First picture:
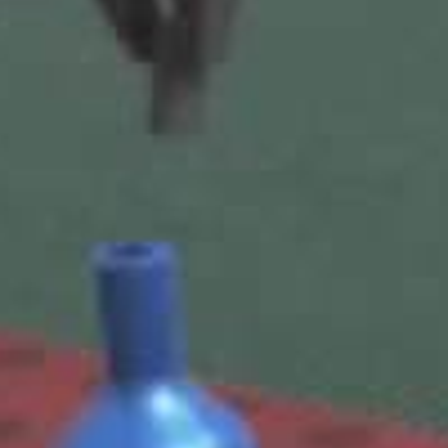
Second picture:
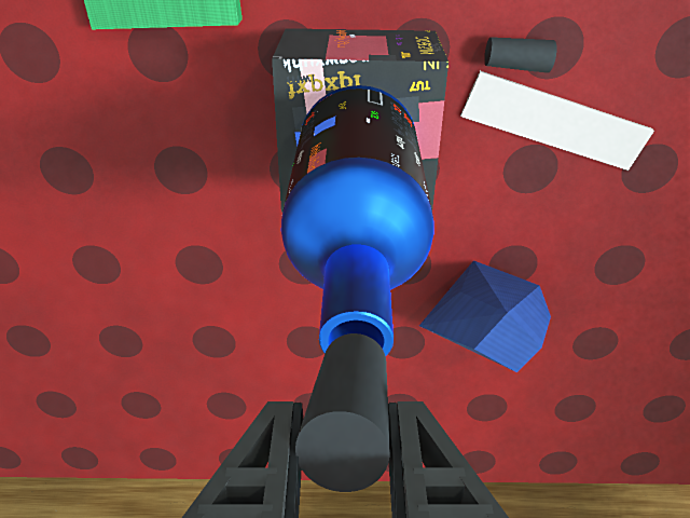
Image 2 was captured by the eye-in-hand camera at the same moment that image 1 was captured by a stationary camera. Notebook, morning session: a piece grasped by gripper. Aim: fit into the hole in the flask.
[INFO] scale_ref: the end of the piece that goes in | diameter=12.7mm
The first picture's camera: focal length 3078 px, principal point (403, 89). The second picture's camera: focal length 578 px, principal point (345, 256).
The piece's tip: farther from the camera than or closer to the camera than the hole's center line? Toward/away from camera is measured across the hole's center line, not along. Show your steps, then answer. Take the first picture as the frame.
The first picture: tip at (173, 136), hole at (130, 252)
The second picture: tip at (355, 362), hole at (356, 341)
Let g be the gap along the axis, d the offset away from the first picture's camera, and s the offset to the right in the first picture
s ≈ 12.4 mm
In the first picture it looks 25.1 mm out along the axis: 0.96 g + 0.27 d = 25.1
In the second picture it looks -0.2 mm across the axis (right is positive): -0.77 d + 0.64 s = -0.2
Solving: g = 23.2 mm, d = 10.6 mm
Final answer: farther
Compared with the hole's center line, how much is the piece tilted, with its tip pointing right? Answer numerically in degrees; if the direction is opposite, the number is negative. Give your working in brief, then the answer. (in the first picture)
Tip at (173, 136)
20 mm back along its center line: (181, 49)
If it were straight, that would be at (165, 51)
The difference has a component of 16.3 px right
At about 4.42 px/mm, that's 16.3 / 4.42 = 3.7 mm
Its back end leans asin(3.7 / 20) = 11° that way, so its tip points left
Final answer: -11
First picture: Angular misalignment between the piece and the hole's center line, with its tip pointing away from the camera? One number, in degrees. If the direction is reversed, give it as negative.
-14
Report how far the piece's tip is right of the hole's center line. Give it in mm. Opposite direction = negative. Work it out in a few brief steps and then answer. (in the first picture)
Tip at (173, 136), hole at (130, 252)
Gap along the axis ≈ 23.2 mm
Pushed straight in, it lands at (183, 234)
Its miss has a component of 54.7 px right
Scale that way ≈ 4.41 px/mm
Offset = 54.7 / 4.41 = 12.4 mm
Final answer: 12.4
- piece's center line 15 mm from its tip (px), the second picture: (348, 405)
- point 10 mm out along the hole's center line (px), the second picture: (355, 372)
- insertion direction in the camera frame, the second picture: [0.02, -0.57, 0.82]
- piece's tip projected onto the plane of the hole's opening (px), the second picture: (355, 286)
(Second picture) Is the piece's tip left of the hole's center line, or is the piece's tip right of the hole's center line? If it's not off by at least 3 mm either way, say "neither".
neither
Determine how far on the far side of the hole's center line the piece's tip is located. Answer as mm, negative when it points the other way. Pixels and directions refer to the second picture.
-16.3
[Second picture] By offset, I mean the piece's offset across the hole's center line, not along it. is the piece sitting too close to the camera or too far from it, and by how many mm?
too close to the camera, 16.3 mm
